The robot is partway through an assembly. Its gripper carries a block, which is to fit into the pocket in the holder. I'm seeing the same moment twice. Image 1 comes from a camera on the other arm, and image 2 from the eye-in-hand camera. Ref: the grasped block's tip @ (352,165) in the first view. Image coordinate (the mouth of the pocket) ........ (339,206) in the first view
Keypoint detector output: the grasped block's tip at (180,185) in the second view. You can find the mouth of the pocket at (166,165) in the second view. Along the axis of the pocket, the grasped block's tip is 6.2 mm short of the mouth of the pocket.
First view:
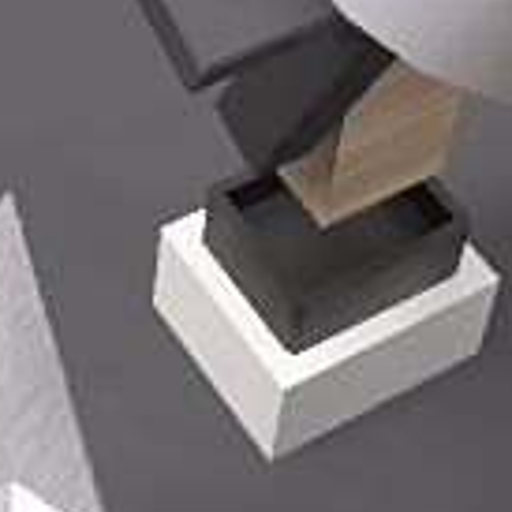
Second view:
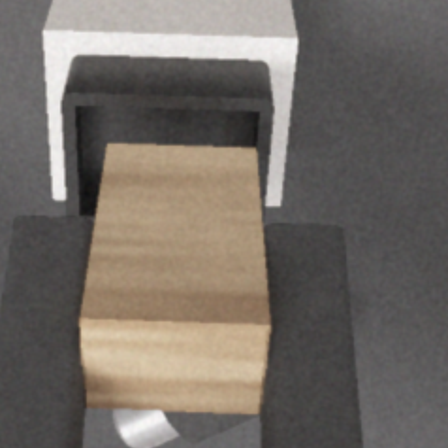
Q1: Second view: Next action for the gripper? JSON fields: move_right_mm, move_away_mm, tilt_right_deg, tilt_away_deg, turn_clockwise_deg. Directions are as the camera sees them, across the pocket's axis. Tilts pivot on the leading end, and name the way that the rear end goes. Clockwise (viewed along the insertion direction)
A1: {"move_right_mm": -2.1, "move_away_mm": 1.3, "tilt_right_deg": 0, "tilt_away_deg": 0, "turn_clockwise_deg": 0}
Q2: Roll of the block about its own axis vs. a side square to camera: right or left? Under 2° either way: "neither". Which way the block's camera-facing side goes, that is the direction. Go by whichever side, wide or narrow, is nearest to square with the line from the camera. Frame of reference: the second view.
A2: neither
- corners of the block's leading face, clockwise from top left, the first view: (264,159), (381,105), (441,172), (322,229)
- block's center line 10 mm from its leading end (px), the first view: (362,118)
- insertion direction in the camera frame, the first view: [-0.05, 0.69, 0.72]
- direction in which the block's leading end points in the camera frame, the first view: [-0.05, 0.69, 0.72]
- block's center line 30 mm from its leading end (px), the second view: (174,352)
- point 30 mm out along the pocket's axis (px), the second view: (157,318)
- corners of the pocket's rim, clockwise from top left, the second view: (74,105), (259,111), (250,221), (79,215)
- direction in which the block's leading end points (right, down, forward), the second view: [0.02, -0.53, 0.85]
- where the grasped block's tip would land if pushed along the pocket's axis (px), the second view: (181,159)
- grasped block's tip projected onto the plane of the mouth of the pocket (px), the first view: (346,194)
